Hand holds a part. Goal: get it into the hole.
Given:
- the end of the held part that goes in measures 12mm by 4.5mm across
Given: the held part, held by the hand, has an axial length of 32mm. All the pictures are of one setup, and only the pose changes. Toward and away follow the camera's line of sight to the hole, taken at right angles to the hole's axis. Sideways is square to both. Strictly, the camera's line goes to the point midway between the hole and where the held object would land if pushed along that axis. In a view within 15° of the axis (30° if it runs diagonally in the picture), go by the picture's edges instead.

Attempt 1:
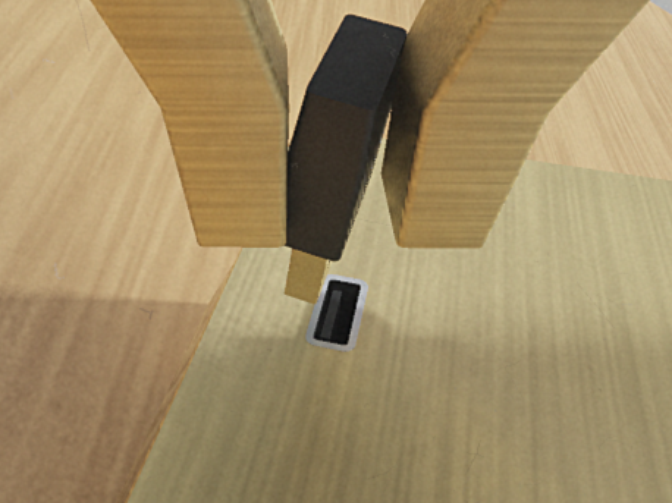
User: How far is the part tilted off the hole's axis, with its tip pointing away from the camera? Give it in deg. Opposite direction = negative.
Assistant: 7
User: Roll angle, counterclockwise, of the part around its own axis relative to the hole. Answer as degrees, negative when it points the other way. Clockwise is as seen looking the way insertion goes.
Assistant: -4
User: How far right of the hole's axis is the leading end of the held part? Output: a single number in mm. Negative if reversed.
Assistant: -4.1
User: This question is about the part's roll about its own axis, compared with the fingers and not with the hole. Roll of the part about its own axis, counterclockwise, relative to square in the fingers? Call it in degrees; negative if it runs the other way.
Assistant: -19
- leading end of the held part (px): (312, 267)
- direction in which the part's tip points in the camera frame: [-0.09, 0.60, 0.80]

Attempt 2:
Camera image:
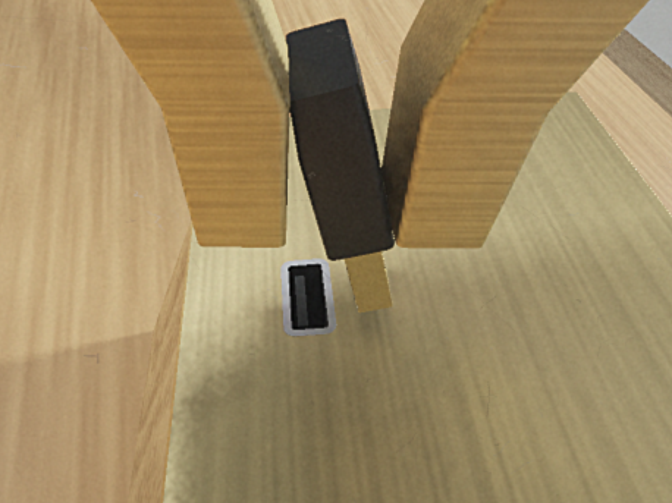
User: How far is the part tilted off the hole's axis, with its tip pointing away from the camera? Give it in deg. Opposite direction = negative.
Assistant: 1
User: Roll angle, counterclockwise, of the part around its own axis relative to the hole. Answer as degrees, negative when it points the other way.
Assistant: -1
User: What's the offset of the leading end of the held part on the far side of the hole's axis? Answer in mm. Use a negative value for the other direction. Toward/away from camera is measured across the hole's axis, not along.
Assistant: 0.0
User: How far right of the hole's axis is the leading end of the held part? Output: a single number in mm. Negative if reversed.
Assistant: 8.7
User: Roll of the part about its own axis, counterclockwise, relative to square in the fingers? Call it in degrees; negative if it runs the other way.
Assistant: 0
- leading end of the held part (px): (370, 278)
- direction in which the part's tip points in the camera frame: [0.27, 0.67, 0.69]

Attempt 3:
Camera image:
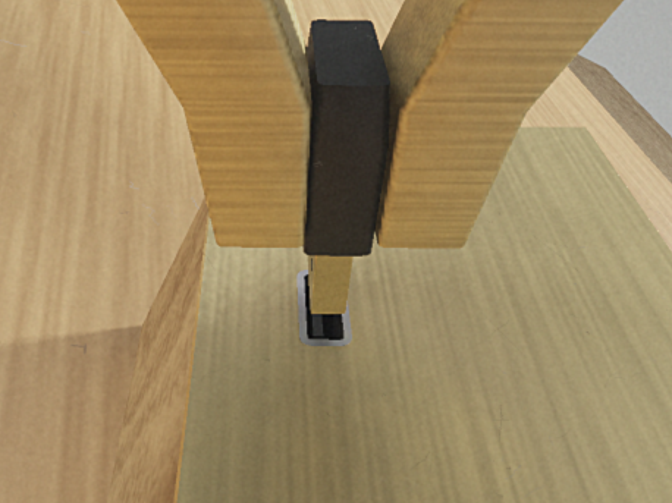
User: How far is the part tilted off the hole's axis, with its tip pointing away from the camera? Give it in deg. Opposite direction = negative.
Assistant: 0
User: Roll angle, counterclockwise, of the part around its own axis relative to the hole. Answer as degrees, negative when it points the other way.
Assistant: 0
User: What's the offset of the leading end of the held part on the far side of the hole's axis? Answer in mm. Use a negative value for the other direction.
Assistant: 0.0
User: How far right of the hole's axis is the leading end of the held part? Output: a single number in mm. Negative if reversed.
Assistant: 0.0
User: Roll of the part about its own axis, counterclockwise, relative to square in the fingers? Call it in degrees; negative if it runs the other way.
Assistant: 0
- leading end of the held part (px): (325, 282)
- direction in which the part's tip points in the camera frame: [-0.01, 0.71, 0.71]

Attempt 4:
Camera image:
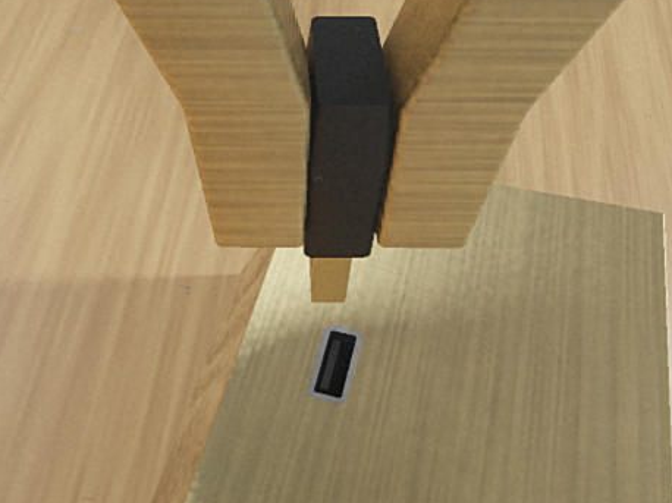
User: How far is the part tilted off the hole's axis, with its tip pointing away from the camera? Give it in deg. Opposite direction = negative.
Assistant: -5
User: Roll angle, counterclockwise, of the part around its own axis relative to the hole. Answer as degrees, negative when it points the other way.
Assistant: 17
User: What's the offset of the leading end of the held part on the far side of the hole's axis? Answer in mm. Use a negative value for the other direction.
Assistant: 0.5
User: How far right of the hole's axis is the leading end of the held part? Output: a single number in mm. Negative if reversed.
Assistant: -2.1
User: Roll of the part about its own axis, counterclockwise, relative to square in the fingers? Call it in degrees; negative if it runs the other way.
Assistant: 0
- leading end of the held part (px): (325, 268)
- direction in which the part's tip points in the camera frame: [0.00, 0.60, 0.80]

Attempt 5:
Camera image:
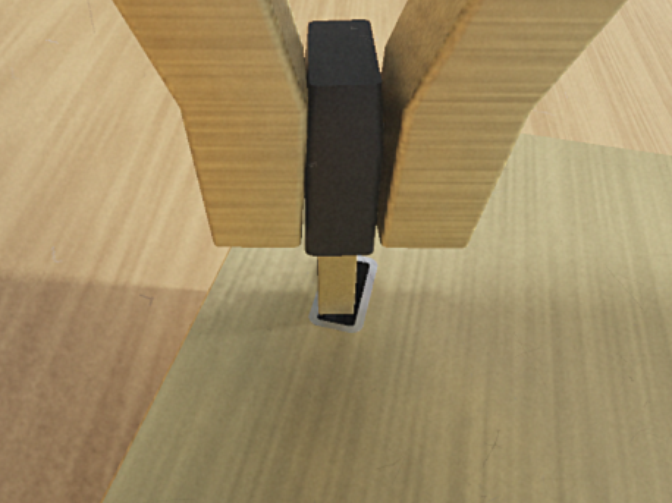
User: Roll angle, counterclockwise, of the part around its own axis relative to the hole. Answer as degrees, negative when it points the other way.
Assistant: 14
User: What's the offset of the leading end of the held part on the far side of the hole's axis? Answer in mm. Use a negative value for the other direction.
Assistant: 0.5
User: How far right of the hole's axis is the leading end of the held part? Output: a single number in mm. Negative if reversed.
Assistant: -1.5
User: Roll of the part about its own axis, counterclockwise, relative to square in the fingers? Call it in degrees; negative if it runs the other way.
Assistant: -2
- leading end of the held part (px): (334, 282)
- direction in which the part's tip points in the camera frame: [0.04, 0.71, 0.70]

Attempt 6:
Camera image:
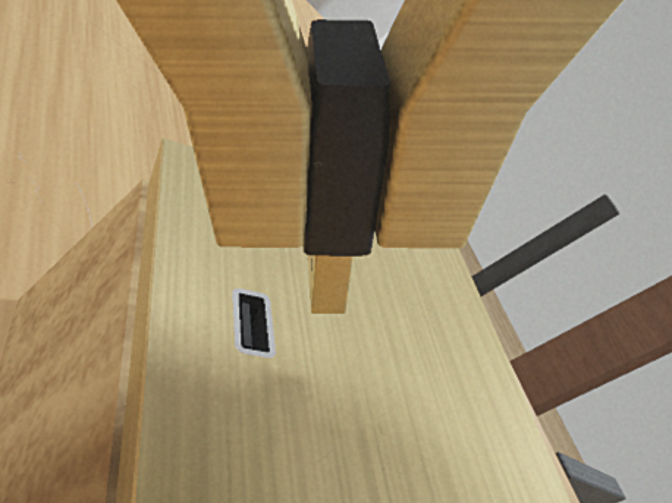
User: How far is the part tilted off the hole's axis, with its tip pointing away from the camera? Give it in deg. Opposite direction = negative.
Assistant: 10
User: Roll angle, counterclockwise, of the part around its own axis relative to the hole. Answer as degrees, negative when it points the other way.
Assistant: -5
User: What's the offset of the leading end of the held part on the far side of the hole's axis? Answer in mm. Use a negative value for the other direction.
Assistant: -8.8
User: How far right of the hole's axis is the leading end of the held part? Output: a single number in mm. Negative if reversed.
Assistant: 6.4
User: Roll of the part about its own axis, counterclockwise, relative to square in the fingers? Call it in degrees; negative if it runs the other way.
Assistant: 0
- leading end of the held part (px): (325, 282)
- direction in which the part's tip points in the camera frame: [-0.01, 0.71, 0.71]
